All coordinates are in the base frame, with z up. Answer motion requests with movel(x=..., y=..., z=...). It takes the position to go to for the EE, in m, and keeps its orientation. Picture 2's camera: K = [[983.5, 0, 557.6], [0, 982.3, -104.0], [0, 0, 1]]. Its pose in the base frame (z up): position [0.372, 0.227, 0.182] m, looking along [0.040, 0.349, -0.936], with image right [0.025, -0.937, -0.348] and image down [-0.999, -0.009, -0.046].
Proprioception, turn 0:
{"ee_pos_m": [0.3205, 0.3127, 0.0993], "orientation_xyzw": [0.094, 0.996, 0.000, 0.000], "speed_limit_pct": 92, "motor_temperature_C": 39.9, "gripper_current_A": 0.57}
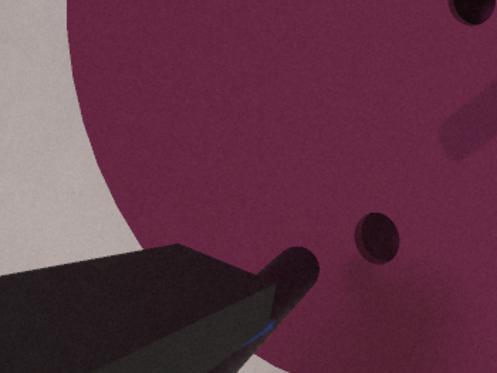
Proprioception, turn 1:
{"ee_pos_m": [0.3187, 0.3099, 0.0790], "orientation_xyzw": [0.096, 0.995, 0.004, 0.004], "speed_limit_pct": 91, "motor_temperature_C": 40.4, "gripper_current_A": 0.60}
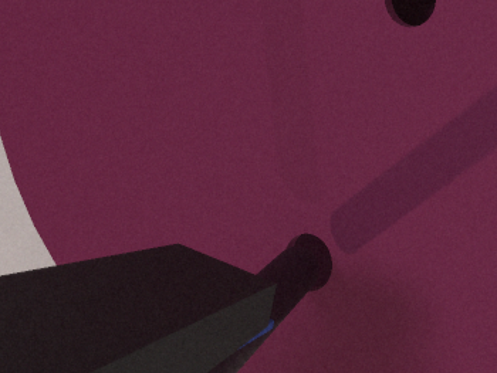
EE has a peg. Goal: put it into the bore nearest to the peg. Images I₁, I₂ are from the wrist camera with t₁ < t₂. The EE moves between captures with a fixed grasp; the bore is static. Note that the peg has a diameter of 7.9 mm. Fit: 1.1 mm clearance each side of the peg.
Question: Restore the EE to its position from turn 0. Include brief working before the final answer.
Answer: Now at [0.3187, 0.3099, 0.0790]
Move by [0.0018, 0.0028, 0.0203]
x: 0.3187 + 0.0018 = 0.3205
y: 0.3099 + 0.0028 = 0.3127
z: 0.0790 + 0.0203 = 0.0993
Answer: movel(x=0.3205, y=0.3127, z=0.0993)
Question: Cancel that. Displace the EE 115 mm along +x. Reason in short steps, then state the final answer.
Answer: Now at [0.3187, 0.3099, 0.0790]
Move by [0.1150, 0.0000, 0.0000]
x: 0.3187 + 0.1150 = 0.4337
y: 0.3099 + 0.0000 = 0.3099
z: 0.0790 + 0.0000 = 0.0790
Answer: movel(x=0.4337, y=0.3099, z=0.0790)
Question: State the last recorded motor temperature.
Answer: 40.4 C
